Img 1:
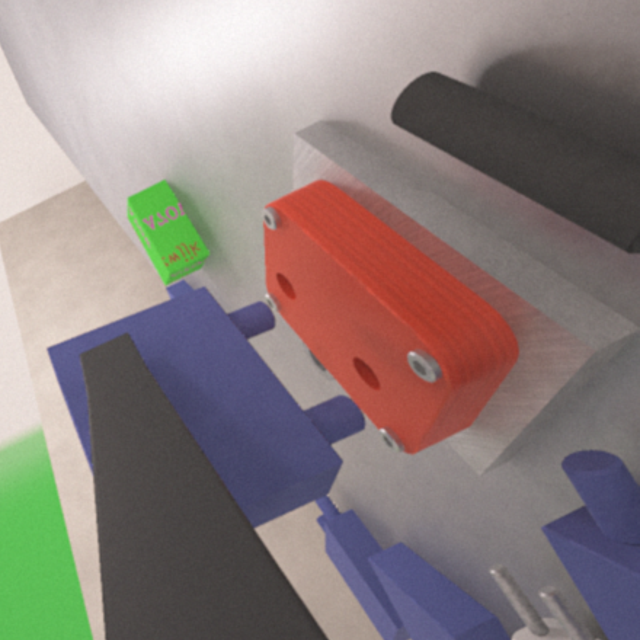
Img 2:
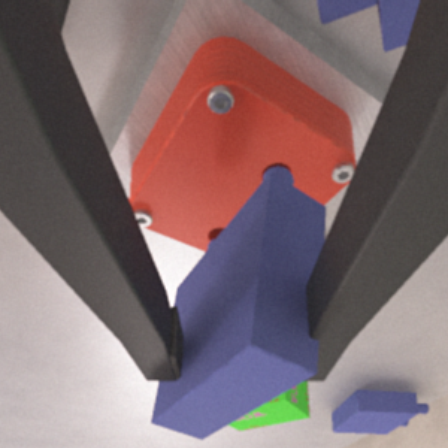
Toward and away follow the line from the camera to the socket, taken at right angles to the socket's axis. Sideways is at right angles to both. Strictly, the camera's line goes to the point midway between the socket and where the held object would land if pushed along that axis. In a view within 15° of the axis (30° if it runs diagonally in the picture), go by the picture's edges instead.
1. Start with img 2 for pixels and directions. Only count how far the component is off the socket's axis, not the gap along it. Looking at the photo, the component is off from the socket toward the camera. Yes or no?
Yes
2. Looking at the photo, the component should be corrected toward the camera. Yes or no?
No
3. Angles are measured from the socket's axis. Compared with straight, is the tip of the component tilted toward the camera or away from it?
The tip is tilted 6° away from the camera.
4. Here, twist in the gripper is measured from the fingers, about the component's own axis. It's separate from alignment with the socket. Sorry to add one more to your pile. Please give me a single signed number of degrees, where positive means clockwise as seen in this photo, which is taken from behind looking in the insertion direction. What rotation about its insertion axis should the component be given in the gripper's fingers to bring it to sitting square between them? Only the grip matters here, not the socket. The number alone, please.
-31
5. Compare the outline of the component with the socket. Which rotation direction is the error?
Counterclockwise
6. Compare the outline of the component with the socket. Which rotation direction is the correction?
Clockwise
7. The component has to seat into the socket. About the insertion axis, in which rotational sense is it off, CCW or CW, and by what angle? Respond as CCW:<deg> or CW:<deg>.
CCW:2
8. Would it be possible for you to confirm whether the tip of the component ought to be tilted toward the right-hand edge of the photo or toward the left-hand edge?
It ought to be tilted toward the left-hand edge.
